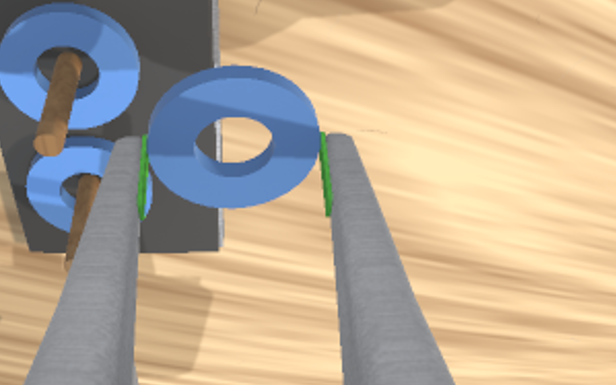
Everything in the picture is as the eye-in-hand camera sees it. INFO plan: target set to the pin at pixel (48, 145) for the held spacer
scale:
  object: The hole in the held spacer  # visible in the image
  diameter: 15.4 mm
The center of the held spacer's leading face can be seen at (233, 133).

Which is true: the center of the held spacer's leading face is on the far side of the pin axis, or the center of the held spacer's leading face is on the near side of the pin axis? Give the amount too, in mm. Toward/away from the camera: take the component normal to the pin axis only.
10.5 mm to the near side
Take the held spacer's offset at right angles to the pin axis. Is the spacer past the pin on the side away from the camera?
No
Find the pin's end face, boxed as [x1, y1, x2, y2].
[33, 134, 63, 156]
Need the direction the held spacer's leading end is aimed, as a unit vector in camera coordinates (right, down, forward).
[-0.04, -0.63, 0.78]
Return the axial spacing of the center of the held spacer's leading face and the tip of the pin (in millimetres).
1.9
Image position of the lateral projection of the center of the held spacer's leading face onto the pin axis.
(46, 151)
